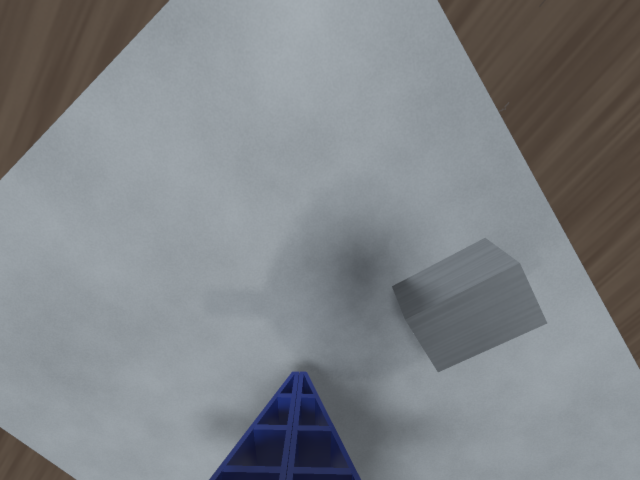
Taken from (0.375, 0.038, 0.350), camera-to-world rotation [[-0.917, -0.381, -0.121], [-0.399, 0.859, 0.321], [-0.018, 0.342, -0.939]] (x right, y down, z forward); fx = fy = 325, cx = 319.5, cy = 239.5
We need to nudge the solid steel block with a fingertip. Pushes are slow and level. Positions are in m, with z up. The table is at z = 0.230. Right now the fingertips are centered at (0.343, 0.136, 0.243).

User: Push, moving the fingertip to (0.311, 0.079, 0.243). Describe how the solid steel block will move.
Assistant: It slides, and turns clockwise by about 25° (seen from above).
